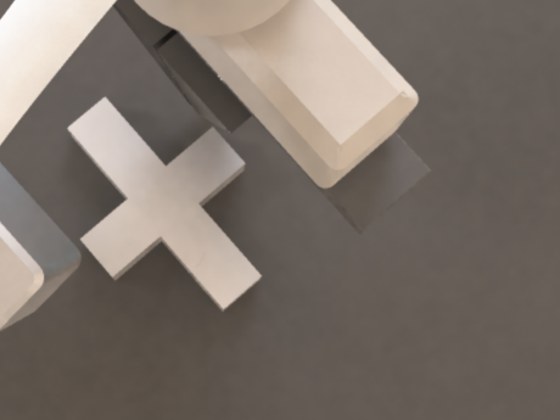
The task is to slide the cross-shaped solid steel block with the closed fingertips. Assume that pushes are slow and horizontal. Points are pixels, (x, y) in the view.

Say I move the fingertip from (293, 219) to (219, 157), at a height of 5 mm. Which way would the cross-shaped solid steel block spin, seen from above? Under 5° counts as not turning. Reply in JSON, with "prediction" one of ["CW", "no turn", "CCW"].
{"prediction": "CCW"}
